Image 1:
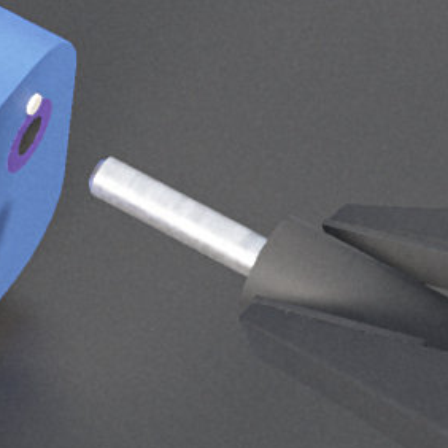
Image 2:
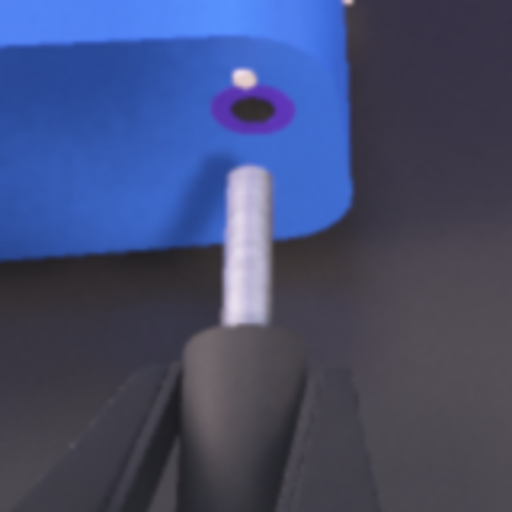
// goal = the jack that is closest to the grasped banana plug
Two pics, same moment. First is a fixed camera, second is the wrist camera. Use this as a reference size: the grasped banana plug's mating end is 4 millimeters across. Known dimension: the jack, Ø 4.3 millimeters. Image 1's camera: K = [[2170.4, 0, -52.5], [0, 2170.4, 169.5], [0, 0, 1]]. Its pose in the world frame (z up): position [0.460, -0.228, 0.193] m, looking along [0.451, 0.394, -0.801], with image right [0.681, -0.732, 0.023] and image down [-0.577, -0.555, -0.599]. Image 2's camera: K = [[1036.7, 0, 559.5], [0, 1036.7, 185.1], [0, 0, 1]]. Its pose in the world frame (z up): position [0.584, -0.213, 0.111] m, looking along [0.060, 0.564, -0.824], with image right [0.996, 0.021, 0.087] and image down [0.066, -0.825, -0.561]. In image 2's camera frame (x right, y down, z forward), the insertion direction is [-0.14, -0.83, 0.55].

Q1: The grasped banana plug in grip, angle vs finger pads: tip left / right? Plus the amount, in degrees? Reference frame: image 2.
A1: Left, 7°
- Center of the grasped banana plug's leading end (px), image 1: (96, 172)
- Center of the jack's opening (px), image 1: (29, 135)
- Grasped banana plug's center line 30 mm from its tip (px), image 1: (383, 324)
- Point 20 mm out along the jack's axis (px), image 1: (213, 233)
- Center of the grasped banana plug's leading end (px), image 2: (251, 173)
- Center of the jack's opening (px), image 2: (253, 110)
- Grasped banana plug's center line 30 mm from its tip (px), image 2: (243, 492)
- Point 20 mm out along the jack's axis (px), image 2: (249, 292)
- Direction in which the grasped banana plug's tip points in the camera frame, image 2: [-0.14, -0.82, 0.55]
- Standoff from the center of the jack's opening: 7.5 mm
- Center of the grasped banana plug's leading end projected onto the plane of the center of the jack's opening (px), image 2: (252, 110)
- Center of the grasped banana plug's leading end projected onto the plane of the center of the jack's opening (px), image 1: (29, 136)
